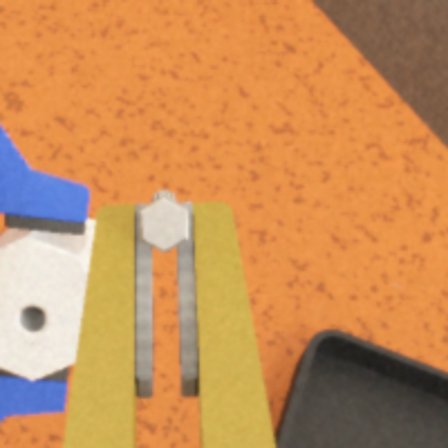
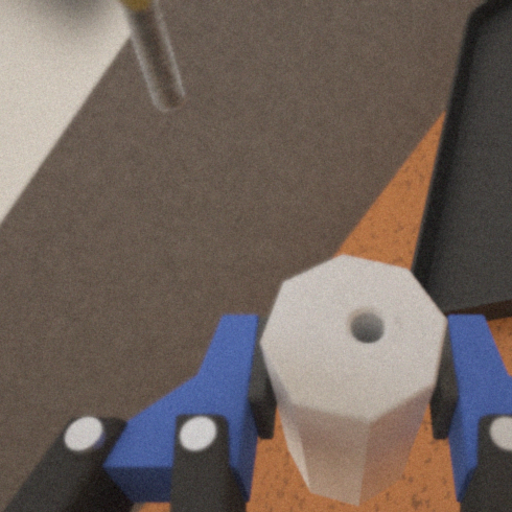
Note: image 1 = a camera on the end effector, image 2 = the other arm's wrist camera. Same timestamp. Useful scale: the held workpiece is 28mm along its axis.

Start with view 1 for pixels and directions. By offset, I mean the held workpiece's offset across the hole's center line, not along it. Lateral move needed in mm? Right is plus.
-23.0 mm
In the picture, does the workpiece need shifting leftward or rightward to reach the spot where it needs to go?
It needs shifting leftward.
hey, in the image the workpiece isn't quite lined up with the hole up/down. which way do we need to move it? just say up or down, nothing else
down
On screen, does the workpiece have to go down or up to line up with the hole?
Down
